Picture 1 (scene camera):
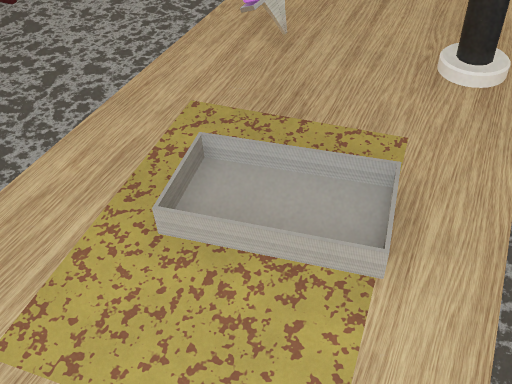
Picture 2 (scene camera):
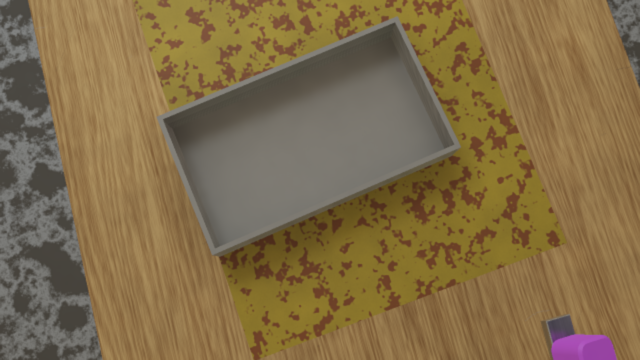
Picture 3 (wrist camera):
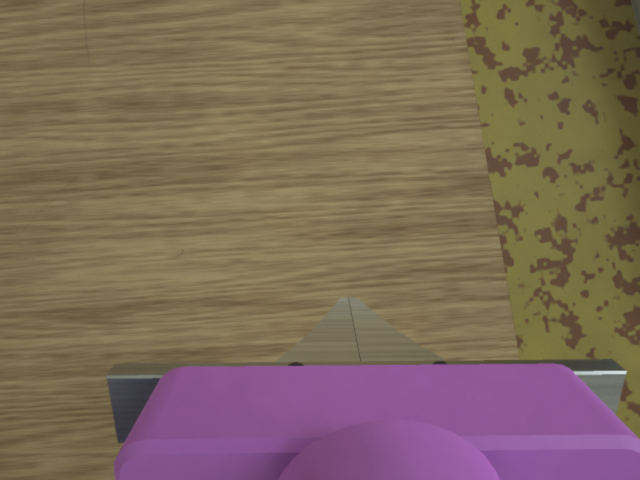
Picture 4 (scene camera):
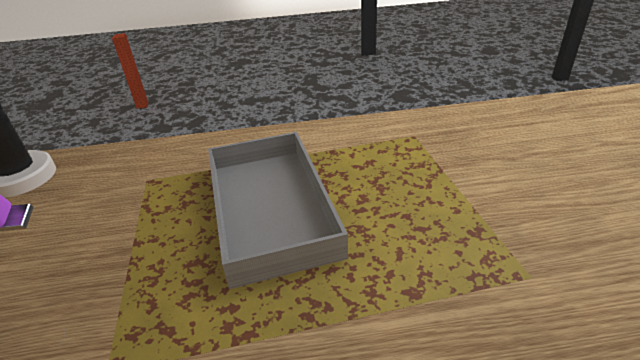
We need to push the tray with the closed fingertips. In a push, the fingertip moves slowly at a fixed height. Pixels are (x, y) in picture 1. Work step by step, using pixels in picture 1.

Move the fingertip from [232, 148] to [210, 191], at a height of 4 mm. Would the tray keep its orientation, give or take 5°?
Center of mass: [281, 202]
Looking along the push, its line passes 77 mm right of the center of mass.
Pushing on the right turns it counterclockwise.
Answer: No.
